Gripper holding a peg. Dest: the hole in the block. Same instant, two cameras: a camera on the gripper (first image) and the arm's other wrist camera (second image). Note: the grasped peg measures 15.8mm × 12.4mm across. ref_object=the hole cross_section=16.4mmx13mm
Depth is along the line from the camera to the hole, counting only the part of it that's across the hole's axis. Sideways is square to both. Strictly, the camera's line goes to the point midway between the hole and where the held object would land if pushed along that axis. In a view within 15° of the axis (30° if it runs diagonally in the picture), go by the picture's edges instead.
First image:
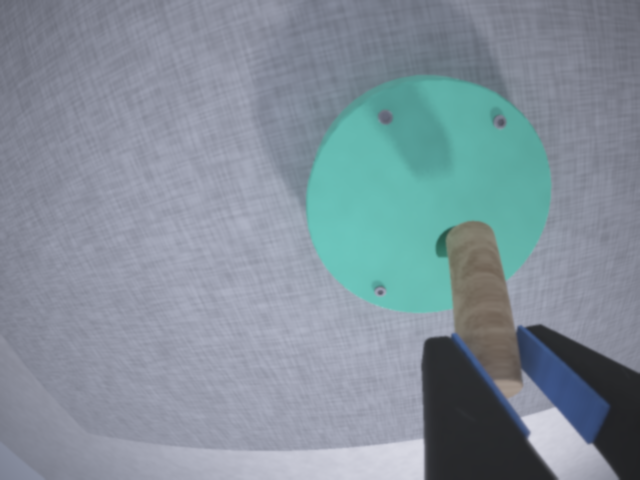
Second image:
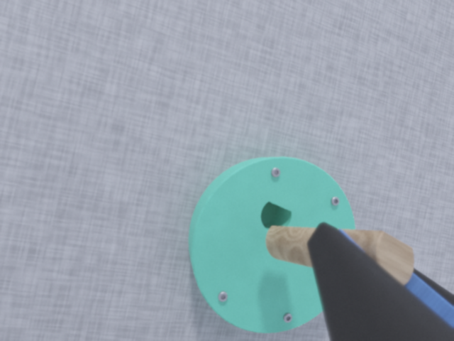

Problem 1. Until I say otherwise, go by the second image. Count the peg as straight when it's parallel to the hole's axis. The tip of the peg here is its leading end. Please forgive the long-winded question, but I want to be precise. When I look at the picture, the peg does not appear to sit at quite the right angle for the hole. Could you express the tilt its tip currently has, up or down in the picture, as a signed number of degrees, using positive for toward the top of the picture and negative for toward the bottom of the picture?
-16°
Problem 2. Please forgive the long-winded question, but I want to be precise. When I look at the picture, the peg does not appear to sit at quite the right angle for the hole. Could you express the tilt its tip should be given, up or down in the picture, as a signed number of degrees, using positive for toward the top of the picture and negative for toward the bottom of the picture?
+16°
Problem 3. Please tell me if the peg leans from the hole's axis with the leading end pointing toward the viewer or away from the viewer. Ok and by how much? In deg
toward, 5°
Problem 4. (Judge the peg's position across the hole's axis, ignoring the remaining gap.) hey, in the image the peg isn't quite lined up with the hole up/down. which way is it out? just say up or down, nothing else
down
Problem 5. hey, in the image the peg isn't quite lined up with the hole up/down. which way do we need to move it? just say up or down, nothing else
up
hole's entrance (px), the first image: (457, 245)
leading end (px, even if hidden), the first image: (470, 238)
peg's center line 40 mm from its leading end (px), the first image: (487, 353)
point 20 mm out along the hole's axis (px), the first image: (473, 278)
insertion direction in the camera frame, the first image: [0.07, -0.49, 0.87]
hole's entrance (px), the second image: (276, 215)
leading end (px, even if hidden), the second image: (280, 240)
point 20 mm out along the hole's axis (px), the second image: (297, 225)
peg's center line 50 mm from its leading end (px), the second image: (395, 255)
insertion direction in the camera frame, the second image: [-0.24, -0.04, 0.97]
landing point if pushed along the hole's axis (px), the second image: (269, 233)
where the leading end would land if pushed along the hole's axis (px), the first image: (460, 221)
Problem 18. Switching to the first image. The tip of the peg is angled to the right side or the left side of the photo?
It is angled to the right side.
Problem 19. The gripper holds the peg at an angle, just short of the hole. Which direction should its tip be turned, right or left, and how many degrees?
Left, 14 degrees
